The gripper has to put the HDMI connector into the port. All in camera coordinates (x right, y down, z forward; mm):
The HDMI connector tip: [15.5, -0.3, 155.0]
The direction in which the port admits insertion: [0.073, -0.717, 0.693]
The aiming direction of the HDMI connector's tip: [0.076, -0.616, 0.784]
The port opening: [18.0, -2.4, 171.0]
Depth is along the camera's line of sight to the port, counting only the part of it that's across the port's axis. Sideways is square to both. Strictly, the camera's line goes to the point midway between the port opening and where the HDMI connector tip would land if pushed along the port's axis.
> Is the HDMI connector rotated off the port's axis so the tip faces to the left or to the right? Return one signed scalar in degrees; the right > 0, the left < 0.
-0.4
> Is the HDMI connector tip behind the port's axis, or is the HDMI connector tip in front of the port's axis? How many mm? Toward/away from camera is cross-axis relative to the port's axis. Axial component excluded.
In front, 10.1 mm
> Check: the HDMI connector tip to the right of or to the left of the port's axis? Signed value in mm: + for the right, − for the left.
-0.8
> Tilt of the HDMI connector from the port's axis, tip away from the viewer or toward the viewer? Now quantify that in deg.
Away, 7.7 deg
